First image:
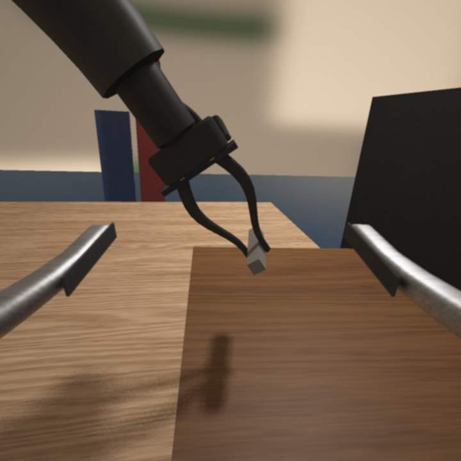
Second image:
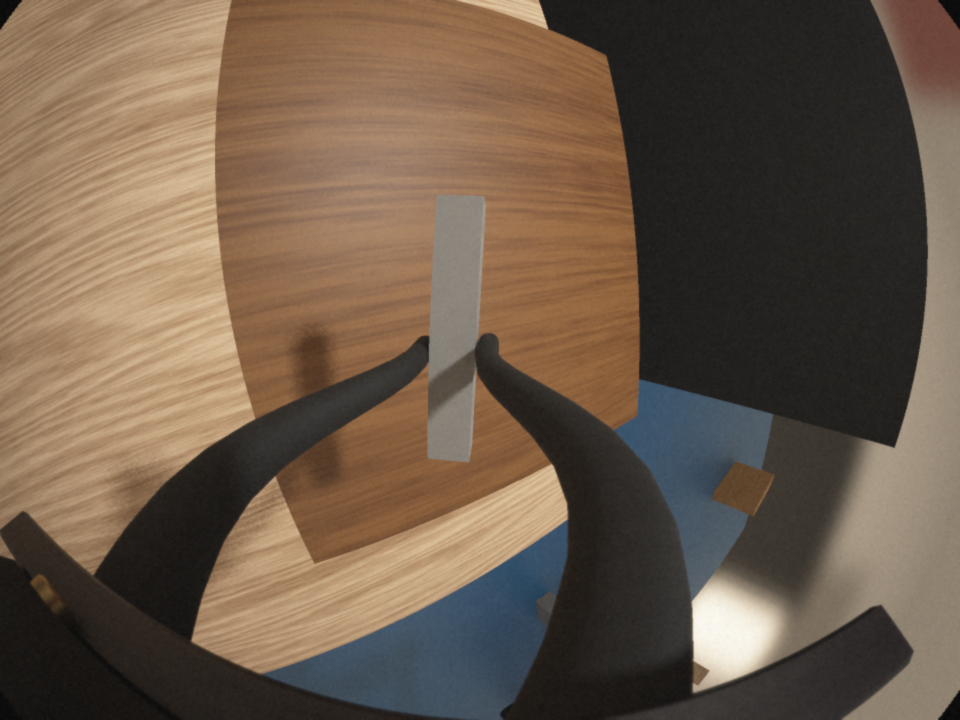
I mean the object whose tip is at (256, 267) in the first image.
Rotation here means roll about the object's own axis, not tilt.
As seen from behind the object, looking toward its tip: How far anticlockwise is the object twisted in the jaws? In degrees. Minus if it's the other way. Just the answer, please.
0
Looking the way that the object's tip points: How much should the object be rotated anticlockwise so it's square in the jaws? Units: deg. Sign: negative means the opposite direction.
0
